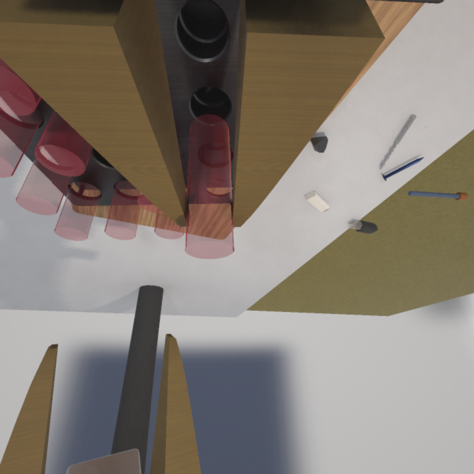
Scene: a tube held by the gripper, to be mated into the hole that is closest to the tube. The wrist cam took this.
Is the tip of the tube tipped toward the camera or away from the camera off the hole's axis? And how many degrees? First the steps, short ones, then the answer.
If it were straight, the tube would be seen about 39° from end-on
It's seen about 43° from end-on
Its rear end leans 43 - 39 = 4° away from the camera, so its tip points toward the camera
Answer: toward, 4°
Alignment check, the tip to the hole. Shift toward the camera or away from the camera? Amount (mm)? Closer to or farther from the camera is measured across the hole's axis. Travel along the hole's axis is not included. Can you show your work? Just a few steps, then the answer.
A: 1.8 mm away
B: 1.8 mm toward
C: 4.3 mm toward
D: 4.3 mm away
Tip at [209, 129], hole at [210, 107]
Gap along the axis ≈ 16.2 mm
Pushed straight in, it lands at [210, 113]
Its miss has a component of 5.7 px away from the camera
Scale that way ≈ 1.33 px/mm
Offset = 5.7 / 1.33 = 4.3 mm
Answer: C
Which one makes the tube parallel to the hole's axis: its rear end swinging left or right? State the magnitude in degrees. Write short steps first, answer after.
Tip at [209, 129]
50 mm back along its center line: [209, 193]
If it were straight, that would be at [206, 190]
The difference has a component of 3.3 px right
At about 1.78 px/mm, that's 3.3 / 1.78 = 1.9 mm
Its rear end leans asin(1.9 / 50) = 2° that way, so its tip points left
Answer: left, 2°
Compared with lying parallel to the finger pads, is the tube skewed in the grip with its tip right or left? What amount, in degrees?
left, 2°
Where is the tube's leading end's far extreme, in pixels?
[209, 142]
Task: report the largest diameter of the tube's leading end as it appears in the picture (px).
35 px
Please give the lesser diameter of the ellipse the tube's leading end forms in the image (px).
27 px
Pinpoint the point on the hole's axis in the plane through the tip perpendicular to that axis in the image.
[209, 123]
